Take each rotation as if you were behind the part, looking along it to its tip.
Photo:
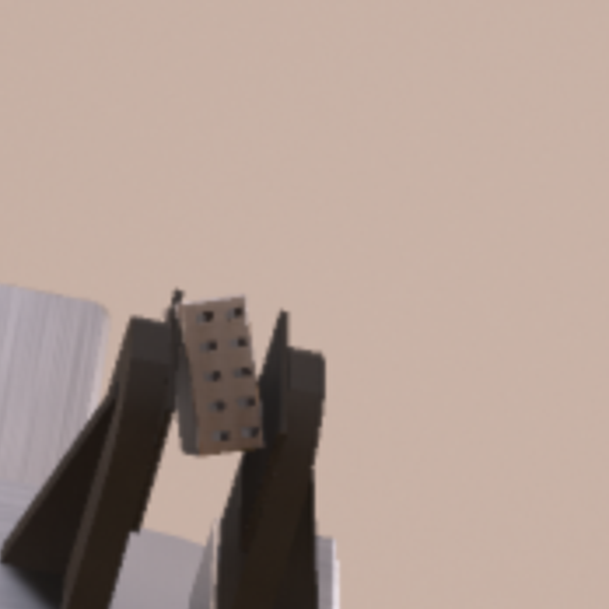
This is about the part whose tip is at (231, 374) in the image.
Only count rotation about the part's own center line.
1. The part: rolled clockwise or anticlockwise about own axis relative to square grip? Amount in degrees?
clockwise, 19°
